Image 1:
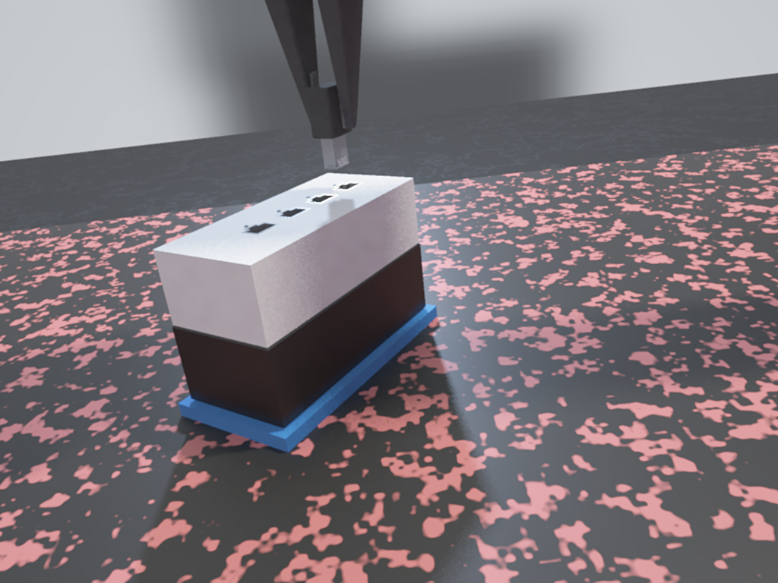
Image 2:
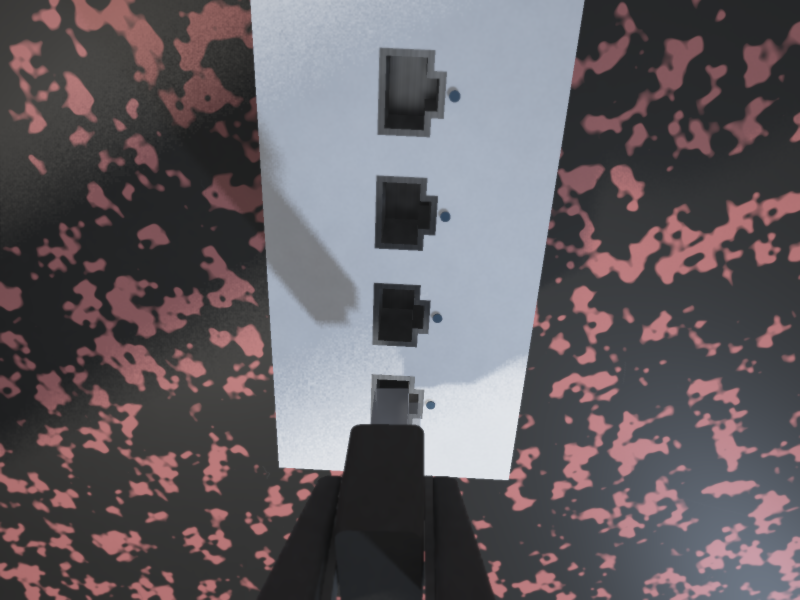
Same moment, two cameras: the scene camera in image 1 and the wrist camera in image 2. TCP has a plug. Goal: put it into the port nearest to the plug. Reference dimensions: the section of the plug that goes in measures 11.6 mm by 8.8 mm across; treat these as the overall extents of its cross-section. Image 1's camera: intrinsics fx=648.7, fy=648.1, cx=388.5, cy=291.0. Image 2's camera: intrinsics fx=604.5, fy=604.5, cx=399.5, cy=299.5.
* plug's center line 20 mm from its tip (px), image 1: (331, 124)
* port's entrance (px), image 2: (392, 402)
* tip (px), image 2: (392, 412)
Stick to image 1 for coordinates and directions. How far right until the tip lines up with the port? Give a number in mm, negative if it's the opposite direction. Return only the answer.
4
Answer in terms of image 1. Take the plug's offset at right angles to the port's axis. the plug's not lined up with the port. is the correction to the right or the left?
to the right
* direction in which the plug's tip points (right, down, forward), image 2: [0.04, -0.44, 0.90]
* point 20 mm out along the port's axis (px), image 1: (343, 146)
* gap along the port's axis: 12 mm
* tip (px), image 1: (336, 165)
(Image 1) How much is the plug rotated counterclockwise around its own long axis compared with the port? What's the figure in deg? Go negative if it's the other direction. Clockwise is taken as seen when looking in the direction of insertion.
3.7
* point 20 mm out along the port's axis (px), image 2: (387, 464)
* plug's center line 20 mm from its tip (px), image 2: (387, 484)
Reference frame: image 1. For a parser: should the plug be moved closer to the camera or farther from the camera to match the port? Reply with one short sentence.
It should be moved farther from the camera.
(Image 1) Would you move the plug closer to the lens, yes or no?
No
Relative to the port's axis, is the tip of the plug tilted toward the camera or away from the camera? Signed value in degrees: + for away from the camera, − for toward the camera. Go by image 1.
0.2
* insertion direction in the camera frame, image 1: [0.10, 0.91, 0.41]
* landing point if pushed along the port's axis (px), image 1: (340, 189)
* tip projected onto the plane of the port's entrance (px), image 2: (395, 378)
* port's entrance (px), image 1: (348, 186)
